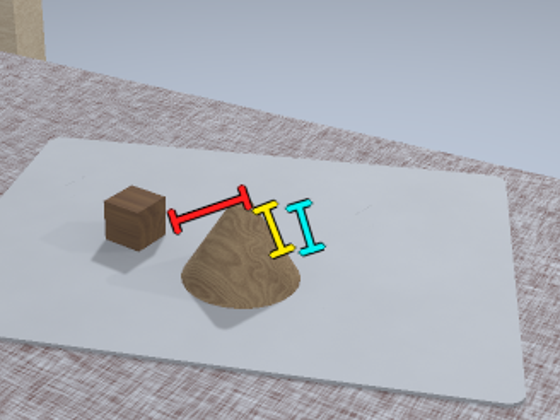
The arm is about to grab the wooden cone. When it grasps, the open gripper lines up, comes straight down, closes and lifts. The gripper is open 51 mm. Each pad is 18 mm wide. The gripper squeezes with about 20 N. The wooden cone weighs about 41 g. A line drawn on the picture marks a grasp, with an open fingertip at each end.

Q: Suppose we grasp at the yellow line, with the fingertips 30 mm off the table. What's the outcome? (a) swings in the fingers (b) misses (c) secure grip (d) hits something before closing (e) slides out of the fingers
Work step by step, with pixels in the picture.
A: Open fingertips: [265, 207] and [282, 251]
Way in: clear.
The fingers overlap it by 11 mm from their tips.
They meet a corner or a slope.
That's too steep for friction to hold.
Answer: e
